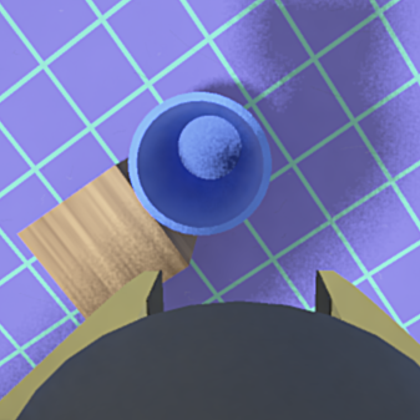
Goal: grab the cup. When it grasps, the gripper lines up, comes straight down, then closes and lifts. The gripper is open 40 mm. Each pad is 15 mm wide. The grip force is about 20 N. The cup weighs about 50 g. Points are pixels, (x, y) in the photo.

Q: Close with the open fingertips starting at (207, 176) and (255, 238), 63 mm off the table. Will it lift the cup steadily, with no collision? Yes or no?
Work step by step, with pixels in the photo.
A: Way in: clear.
The fingers overlap it by 25 mm from their tips.
Width at the pads: 8 mm
Once gripped, the pads press on it about 10° from head-on.
Weight: about 50 g
Center of mass: (206, 154), 28 mm horizontally from the middle of where it's gripped
The pads can hold that.
Answer: Yes
